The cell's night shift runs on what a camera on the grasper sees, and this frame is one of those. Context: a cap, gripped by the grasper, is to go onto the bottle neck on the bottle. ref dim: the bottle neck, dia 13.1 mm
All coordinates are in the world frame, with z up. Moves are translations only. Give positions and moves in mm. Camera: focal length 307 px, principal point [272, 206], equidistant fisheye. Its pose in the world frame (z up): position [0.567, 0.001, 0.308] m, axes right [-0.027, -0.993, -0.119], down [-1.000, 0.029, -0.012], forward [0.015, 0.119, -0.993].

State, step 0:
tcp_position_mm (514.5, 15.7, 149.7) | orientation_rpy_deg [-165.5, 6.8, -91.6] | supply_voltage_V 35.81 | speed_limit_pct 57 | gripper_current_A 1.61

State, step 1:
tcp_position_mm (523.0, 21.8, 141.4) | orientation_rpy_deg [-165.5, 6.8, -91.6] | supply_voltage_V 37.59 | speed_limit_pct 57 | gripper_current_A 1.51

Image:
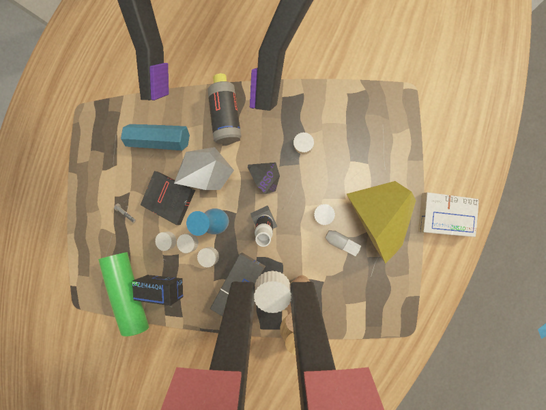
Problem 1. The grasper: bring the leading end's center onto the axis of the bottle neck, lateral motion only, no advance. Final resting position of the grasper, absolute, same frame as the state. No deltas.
(519.3, 29.9, 141.3)
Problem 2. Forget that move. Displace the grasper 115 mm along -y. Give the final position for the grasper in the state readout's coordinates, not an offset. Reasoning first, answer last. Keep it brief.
Now at (523.0, 21.8, 141.4)
Move by (0.0, -115.0, 0.0)
x: 523.0 + 0.0 = 523.0
y: 21.8 - 115.0 = -93.2
z: 141.4 + 0.0 = 141.4
Answer: (523.0, -93.2, 141.4)
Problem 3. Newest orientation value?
[-165.5, 6.8, -91.6]
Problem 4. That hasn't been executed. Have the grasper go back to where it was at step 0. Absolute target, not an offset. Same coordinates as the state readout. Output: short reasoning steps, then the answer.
Now at (523.0, 21.8, 141.4)
Move by (-8.5, -6.1, 8.3)
x: 523.0 - 8.5 = 514.5
y: 21.8 - 6.1 = 15.7
z: 141.4 + 8.3 = 149.7
Answer: (514.5, 15.7, 149.7)
